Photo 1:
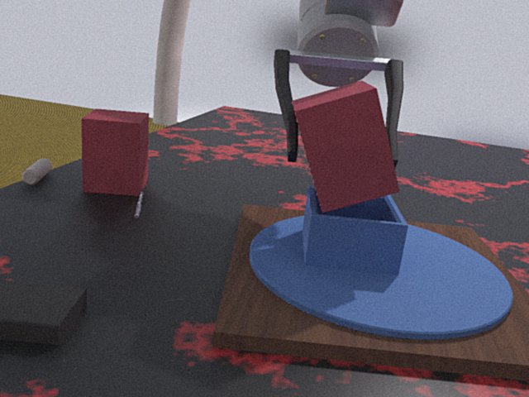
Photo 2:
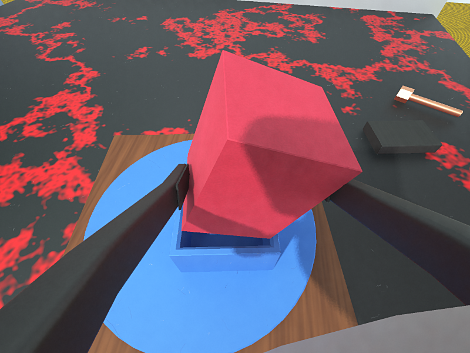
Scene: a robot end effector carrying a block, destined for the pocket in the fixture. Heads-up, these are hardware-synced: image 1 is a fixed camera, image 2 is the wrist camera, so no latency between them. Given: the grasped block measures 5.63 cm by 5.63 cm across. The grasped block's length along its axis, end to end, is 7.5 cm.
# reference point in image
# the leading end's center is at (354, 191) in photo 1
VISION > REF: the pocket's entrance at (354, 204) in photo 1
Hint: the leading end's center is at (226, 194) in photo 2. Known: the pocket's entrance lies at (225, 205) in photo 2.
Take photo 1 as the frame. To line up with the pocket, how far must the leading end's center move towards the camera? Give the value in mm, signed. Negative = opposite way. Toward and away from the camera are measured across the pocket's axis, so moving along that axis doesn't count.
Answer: -1.9
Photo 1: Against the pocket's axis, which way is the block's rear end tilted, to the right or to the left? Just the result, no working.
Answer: left
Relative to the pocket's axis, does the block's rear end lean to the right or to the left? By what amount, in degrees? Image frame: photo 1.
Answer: left, 21°
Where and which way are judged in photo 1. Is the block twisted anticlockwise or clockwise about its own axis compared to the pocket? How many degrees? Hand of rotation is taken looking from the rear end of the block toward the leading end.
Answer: anticlockwise, 2°
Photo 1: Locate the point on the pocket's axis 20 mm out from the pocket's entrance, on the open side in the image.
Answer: (358, 179)
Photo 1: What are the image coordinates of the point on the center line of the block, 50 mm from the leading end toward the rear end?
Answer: (339, 128)
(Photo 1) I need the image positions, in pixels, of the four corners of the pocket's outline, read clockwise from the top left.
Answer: (315, 188), (385, 196), (398, 221), (318, 213)
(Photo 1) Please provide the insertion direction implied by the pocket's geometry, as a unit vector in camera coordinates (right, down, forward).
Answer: [-0.09, 0.94, 0.32]
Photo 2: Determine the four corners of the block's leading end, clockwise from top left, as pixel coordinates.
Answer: (187, 154), (259, 169), (269, 238), (181, 231)
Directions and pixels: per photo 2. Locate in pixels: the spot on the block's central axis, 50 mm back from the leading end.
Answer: (260, 145)
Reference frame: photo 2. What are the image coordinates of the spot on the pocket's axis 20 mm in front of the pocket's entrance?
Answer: (224, 189)
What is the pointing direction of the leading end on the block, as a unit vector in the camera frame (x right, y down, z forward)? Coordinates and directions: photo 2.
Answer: [-0.37, 0.56, 0.75]
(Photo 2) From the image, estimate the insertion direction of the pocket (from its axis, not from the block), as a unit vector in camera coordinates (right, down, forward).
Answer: [0.00, 0.60, 0.80]
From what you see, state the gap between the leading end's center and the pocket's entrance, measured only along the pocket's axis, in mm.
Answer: 11.0 mm
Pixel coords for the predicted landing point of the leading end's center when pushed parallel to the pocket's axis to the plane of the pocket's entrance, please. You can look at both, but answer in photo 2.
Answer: (227, 203)
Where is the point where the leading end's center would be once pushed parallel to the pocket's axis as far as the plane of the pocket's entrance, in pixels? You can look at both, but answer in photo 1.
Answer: (352, 204)
